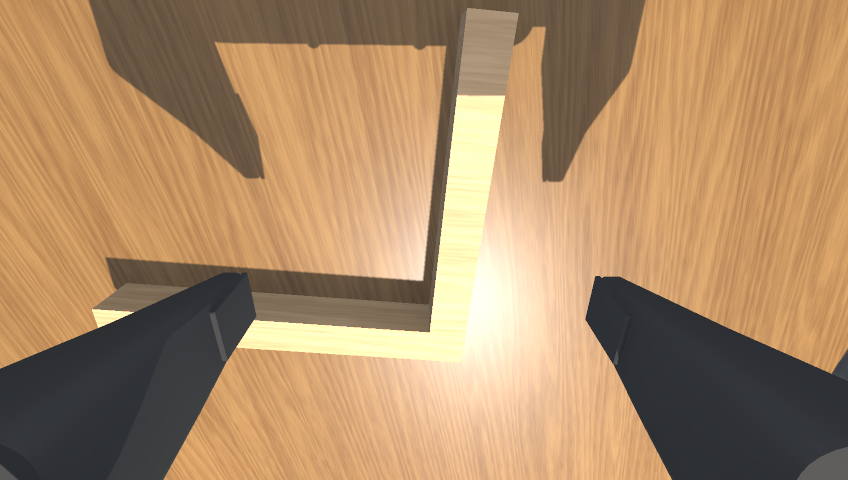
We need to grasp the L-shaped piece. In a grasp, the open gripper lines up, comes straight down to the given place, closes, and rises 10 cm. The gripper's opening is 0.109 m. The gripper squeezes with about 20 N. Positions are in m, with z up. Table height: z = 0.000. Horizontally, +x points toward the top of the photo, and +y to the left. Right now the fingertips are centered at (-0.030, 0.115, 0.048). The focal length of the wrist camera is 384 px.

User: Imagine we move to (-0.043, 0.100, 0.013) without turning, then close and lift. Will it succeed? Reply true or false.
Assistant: true
